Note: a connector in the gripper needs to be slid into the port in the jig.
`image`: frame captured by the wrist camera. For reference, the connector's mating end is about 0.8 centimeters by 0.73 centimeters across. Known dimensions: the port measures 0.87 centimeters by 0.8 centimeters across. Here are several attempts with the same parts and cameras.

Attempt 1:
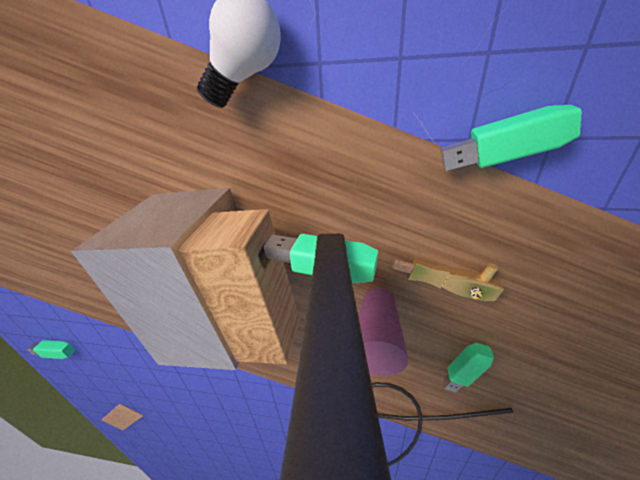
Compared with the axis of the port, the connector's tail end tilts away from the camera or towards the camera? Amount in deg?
Towards, 2°

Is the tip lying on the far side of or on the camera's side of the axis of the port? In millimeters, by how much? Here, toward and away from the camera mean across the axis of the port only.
0 mm

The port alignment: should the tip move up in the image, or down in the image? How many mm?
Down, 4 mm

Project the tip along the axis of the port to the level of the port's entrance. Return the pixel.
x=264, y=247

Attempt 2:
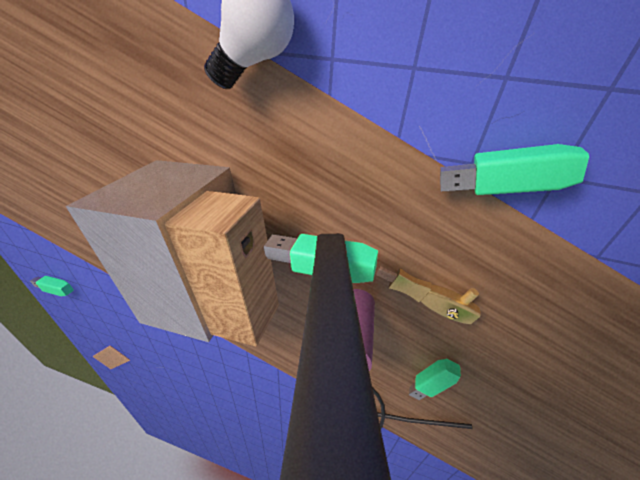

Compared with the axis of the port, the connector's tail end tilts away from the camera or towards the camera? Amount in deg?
0°

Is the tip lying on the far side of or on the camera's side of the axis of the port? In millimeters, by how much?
0 mm

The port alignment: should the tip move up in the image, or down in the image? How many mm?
0 mm

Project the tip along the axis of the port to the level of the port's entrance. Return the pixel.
x=247, y=243

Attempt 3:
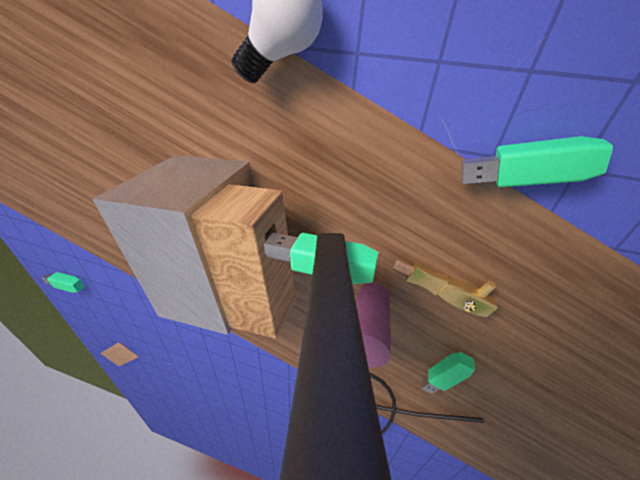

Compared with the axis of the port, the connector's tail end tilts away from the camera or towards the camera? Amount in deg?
Away, 2°

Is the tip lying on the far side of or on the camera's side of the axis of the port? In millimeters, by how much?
Camera's side, 5 mm

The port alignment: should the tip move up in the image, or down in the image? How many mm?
Up, 4 mm

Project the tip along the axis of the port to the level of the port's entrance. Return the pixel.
x=264, y=244
